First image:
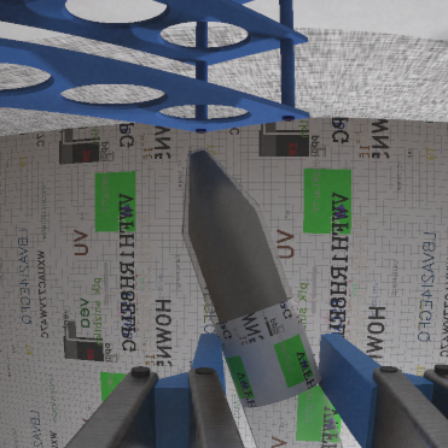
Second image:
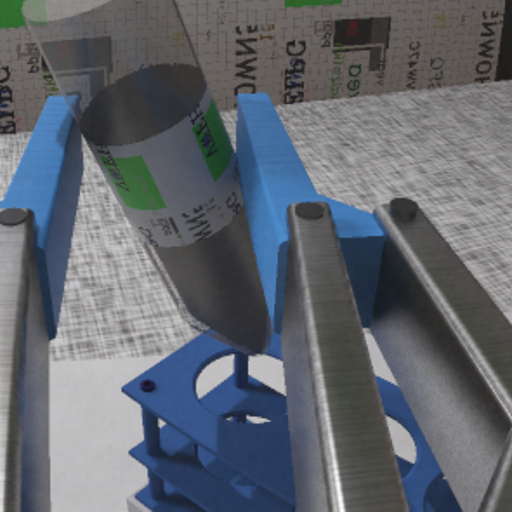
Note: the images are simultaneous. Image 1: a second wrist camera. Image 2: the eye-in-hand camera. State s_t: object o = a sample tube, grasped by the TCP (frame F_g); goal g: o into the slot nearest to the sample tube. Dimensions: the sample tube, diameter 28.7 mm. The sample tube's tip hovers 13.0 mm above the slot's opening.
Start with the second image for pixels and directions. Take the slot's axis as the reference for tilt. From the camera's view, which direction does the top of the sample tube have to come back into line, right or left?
Right

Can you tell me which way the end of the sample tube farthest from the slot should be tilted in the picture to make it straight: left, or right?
Right

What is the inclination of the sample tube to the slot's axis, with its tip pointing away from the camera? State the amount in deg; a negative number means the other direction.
13
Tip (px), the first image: (196, 152)
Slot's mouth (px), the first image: (203, 115)
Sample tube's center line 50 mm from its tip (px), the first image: (245, 287)
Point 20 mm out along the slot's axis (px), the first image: (203, 171)
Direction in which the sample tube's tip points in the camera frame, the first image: [-0.33, -0.94, 0.02]
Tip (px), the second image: (257, 346)
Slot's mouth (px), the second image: (249, 383)
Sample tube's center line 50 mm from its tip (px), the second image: (199, 226)
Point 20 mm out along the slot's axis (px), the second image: (250, 331)
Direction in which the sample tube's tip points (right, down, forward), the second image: [0.29, 0.79, 0.54]
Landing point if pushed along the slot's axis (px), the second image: (256, 379)
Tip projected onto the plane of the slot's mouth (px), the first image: (197, 115)

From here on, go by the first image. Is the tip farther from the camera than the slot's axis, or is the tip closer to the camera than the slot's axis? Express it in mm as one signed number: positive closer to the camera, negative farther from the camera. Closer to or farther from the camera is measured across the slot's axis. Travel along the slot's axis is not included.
-1.4

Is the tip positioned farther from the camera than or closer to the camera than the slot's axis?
Farther
